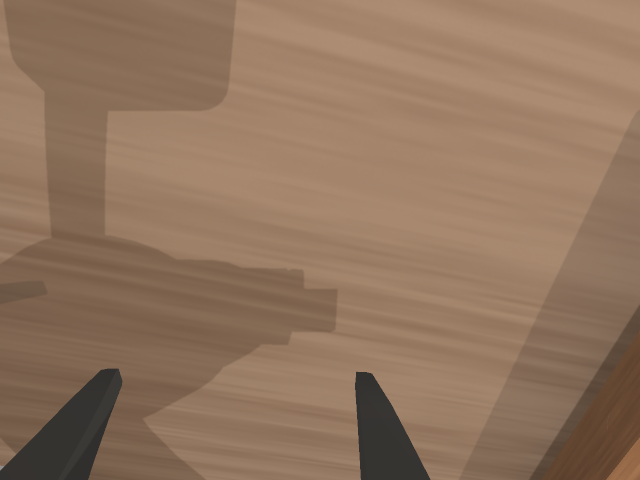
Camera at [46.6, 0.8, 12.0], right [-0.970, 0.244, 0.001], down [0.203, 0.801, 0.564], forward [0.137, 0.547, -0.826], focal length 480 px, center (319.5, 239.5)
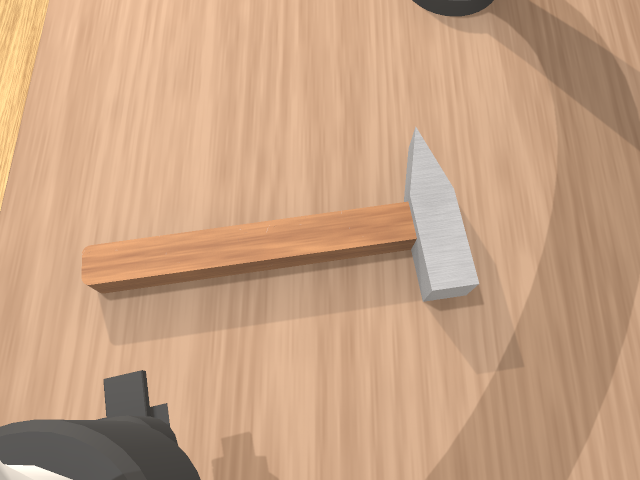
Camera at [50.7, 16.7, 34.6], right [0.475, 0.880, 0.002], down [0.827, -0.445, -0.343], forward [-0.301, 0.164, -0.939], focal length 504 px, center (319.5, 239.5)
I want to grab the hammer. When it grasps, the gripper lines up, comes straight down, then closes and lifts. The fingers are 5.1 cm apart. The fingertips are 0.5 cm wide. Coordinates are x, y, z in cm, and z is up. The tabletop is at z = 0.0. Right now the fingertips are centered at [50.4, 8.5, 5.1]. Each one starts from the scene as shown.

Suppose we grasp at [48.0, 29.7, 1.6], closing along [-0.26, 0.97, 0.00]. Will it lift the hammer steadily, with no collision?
No

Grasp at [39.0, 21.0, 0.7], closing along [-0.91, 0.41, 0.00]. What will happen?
It swings in the fingers, since they grip too far from its center of mass.
